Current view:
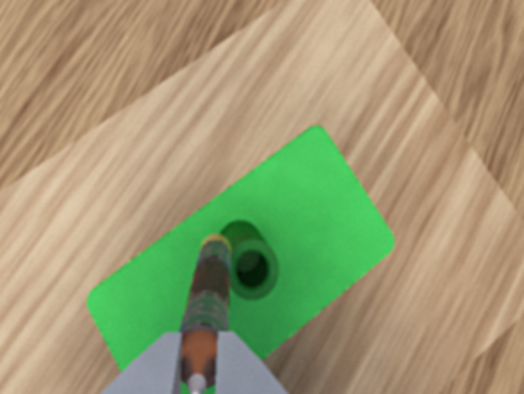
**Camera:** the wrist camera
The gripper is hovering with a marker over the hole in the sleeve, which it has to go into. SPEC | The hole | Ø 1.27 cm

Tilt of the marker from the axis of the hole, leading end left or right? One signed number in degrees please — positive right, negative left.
5
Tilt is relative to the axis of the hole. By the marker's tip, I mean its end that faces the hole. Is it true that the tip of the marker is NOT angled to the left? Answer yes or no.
yes
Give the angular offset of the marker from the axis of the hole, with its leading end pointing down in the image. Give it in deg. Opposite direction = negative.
1
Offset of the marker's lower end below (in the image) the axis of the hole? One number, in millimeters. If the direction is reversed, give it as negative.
-9
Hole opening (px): (252, 269)
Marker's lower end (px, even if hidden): (215, 250)
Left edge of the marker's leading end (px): (202, 250)
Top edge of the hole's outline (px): (252, 251)
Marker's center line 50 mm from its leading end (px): (211, 281)
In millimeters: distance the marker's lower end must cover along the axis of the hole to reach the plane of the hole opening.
Unclear from nearly end-on: roughly 0 to 27 mm. A look from the side would help.
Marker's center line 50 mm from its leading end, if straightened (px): (226, 283)
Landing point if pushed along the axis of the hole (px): (213, 244)
